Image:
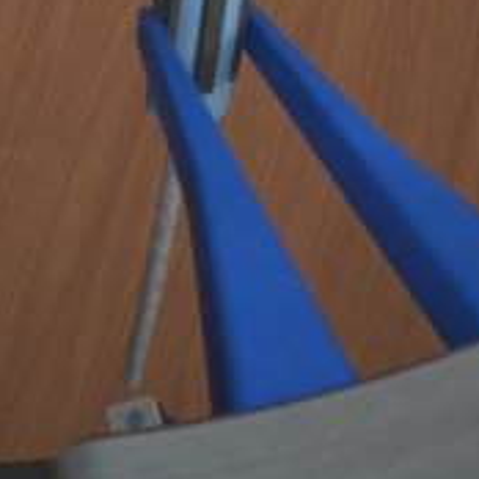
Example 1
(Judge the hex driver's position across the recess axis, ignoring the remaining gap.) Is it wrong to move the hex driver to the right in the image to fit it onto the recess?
Yes

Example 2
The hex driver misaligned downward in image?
No

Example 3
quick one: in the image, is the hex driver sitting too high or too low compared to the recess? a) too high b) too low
a

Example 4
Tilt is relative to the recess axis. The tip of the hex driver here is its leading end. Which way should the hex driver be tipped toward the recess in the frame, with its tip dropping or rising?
rising

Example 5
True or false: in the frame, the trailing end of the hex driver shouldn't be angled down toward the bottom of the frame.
False

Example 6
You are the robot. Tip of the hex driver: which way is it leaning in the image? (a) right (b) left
b

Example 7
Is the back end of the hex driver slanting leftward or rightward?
It slants rightward.
